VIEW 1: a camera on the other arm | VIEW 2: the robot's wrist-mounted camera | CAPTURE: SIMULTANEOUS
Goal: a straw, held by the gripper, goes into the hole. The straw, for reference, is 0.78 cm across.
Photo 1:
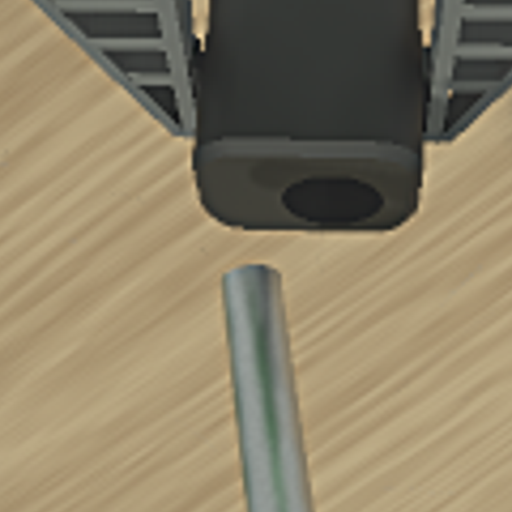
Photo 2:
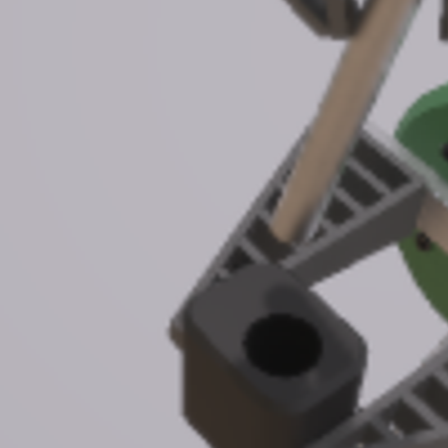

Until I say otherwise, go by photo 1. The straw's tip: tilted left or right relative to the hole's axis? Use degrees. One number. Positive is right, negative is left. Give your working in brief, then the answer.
Tip at (250,280)
20 mm back along its center line: (269,426)
If it were straight, that would be at (241,432)
The difference has a component of 27.7 px right
At about 8.41 px/mm, that's 27.7 / 8.41 = 3.3 mm
Its rear end leans asin(3.3 / 20) = 9° that way, so its tip points left
So: -9

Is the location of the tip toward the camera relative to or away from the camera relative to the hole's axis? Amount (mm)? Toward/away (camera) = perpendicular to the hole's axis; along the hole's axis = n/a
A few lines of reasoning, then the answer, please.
Photo 1: tip at (250,280), hole at (332,201)
Photo 2: tip at (292,227), hole at (282,344)
Let g be the gap along the axis, d the offset away from photo 1's camera, and s the offset to the right in photo 1
s ≈ -10.4 mm
In photo 1 it looks 10.4 mm out along the axis: 0.88 g + 0.47 d + 0.02 s = 10.4
In photo 2 it looks 20.8 mm out along the axis: 0.59 g - 0.56 d - 0.58 s = 20.8
Solving: g = 16.7 mm, d = -8.7 mm
So: toward, 8.7 mm

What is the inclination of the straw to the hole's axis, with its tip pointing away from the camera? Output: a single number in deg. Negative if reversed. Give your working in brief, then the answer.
If it were straight, the straw would be seen about 66° from end-on
It's seen about 61° from end-on
Its rear end leans 66 - 61 = 5° toward the camera, so its tip points away from the camera
So: 5

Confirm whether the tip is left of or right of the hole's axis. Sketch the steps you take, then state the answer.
Tip at (250,280), hole at (332,201)
Gap along the axis ≈ 16.6 mm
Pushed straight in, it lands at (258,166)
Its miss has a component of 75.9 px left
Scale that way ≈ 7.28 px/mm
Offset = 75.9 / 7.28 = 10.4 mm
So: left
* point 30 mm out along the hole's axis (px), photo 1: (326,405)
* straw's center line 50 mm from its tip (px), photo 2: (382,23)
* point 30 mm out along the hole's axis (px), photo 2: (297,234)
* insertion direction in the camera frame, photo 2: [-0.15, 0.77, 0.61]
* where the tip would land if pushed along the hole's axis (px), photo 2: (285,286)
